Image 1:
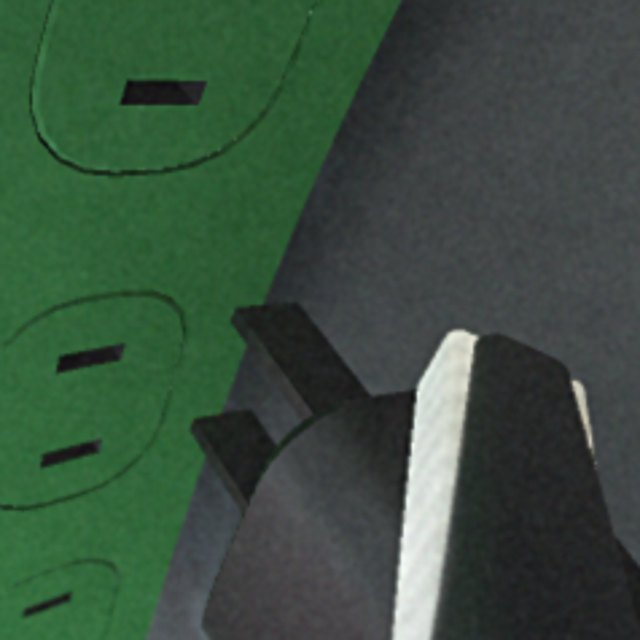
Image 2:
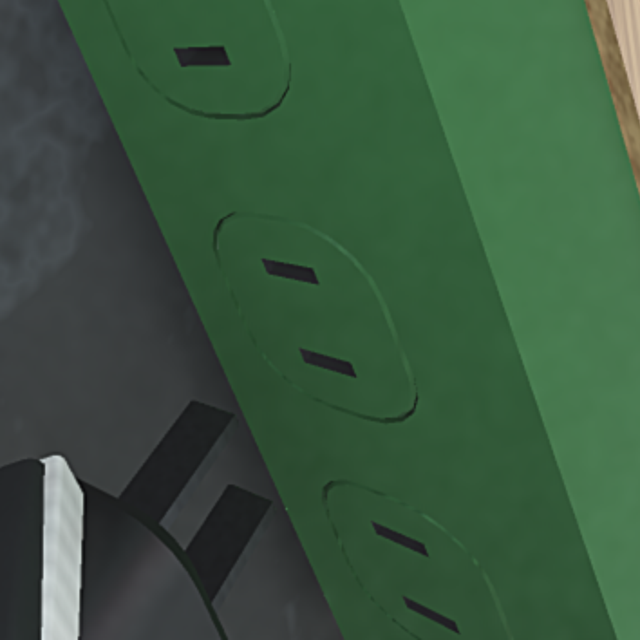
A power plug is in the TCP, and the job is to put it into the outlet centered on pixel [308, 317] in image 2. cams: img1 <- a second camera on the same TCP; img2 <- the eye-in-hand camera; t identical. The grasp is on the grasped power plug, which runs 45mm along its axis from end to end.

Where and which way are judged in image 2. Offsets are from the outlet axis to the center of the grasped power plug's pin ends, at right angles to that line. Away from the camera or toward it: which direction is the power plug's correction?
Toward the camera.

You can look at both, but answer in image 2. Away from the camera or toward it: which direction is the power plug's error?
Away from the camera.

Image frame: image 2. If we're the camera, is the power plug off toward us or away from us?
away from us

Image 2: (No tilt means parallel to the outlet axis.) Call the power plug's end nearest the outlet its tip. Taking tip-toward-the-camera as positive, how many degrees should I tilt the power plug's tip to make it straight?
2 degrees

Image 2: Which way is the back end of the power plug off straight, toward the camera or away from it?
Toward the camera, by 2°.

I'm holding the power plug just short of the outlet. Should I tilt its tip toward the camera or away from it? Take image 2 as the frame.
Toward the camera.
